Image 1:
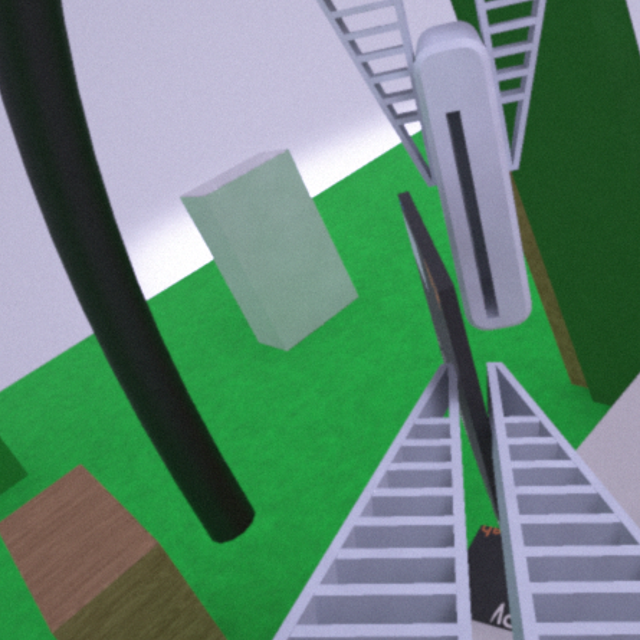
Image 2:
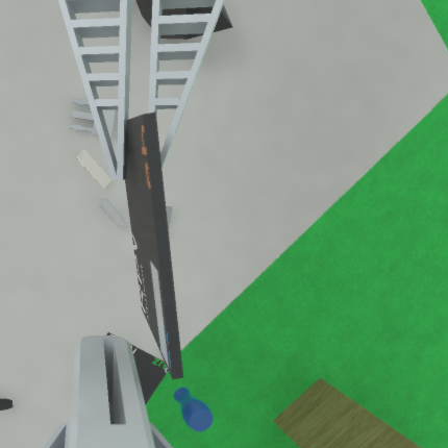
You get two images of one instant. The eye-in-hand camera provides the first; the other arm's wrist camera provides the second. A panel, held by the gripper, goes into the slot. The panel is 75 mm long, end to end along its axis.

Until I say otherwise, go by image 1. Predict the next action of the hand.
Tilt the panel's back end 9° left and 3° away from the camera, pivoting on its leading end. Shift the panel 15 mm right and 22 mm towards the camera. Then push it straight in.
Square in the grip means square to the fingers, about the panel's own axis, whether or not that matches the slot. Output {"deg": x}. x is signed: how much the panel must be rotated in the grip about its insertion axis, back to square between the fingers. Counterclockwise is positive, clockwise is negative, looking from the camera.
{"deg": -12}
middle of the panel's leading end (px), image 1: (430, 294)
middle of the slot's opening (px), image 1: (474, 221)
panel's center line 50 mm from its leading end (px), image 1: (460, 372)
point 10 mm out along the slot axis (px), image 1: (476, 233)
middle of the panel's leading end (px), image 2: (159, 337)
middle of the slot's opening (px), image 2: (112, 373)
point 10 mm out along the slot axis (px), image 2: (113, 345)
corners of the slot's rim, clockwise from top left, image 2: (103, 338), (113, 338), (126, 424), (110, 424)
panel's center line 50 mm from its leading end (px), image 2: (142, 200)
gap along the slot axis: 6 mm
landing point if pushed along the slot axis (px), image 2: (158, 352)
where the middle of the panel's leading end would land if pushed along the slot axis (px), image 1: (430, 285)
